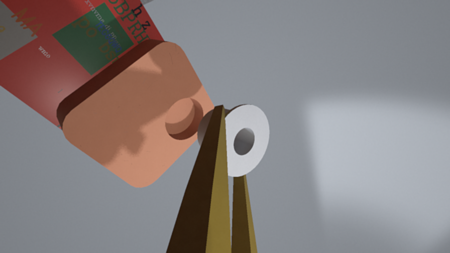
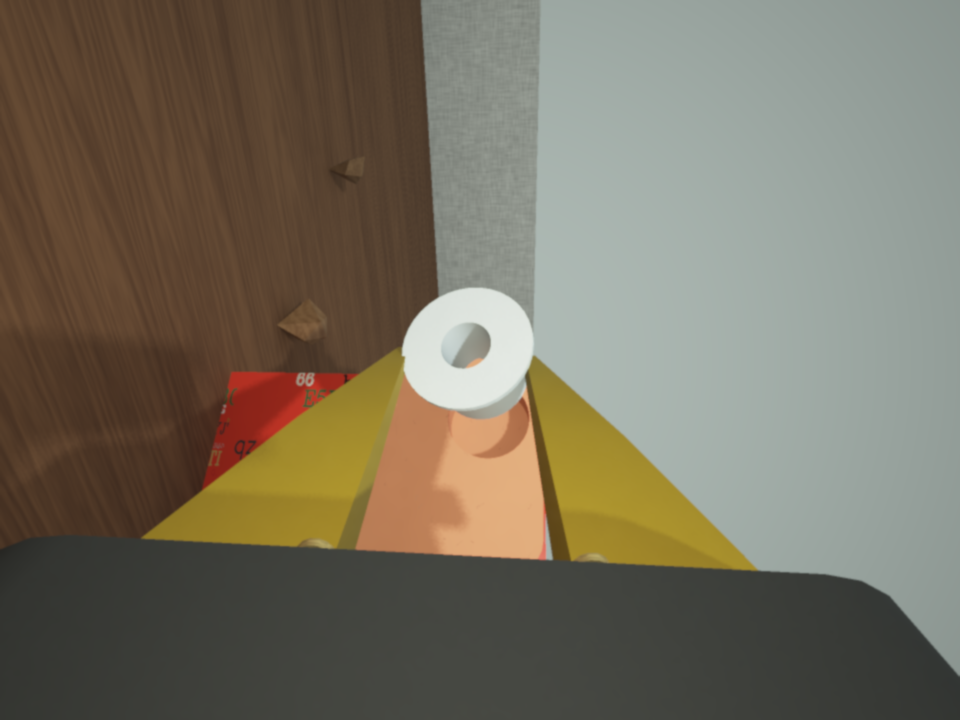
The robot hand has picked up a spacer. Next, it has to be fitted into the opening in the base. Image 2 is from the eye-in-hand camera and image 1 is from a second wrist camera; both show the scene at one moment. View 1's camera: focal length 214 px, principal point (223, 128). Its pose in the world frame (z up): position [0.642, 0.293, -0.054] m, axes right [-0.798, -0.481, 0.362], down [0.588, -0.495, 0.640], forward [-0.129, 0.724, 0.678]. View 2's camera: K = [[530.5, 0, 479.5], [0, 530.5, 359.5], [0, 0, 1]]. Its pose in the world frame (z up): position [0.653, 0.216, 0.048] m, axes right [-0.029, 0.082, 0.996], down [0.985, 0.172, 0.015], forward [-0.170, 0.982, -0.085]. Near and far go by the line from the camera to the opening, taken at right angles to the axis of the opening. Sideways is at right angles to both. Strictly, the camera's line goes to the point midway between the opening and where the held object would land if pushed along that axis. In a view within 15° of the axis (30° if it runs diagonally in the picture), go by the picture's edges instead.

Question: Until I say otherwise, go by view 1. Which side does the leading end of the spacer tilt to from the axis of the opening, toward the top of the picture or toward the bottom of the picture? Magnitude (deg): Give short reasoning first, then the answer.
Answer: Leading end at (217, 131)
20 mm back along its center line: (239, 139)
If it were straight, that would be at (240, 144)
The difference has a component of 3.1 px toward the top of the picture
At about 1.84 px/mm, that's 3.1 / 1.84 = 1.7 mm
Its back end leans asin(1.7 / 20) = 5° that way, so its leading end points toward the bottom of the picture
So: Down, 5 deg
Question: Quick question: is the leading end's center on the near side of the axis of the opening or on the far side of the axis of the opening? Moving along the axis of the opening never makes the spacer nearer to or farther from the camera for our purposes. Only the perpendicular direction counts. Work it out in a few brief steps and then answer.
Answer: View 1: leading end at (217, 131), opening at (185, 119)
View 2: leading end at (484, 377), opening at (488, 417)
Let g be the gap along the axis, d the offset away from view 1's camera, and s the offset downward in view 1
s ≈ -3.8 mm
In view 1 it looks 20.2 mm out along the axis: 0.61 g + 0.79 d + 0.02 s = 20.2
In view 2 it looks 1.2 mm across the axis (right is positive): 0.99 d + 0.13 s = 1.2
Solving: g = 31.0 mm, d = 1.7 mm
So: Far side
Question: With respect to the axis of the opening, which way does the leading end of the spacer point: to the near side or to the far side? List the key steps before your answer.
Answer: If it were straight, the spacer would be seen about 47° from end-on
It's seen about 39° from end-on
Its back end leans 47 - 39 = 8° to the near side, so its leading end points to the far side
So: Far side
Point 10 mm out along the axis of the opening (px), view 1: (193, 124)
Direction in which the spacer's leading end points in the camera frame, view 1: [-0.61, -0.21, 0.76]
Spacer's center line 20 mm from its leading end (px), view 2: (469, 351)
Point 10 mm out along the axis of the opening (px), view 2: (486, 409)
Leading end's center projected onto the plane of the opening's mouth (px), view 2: (489, 407)
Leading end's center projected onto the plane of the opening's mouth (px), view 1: (189, 115)
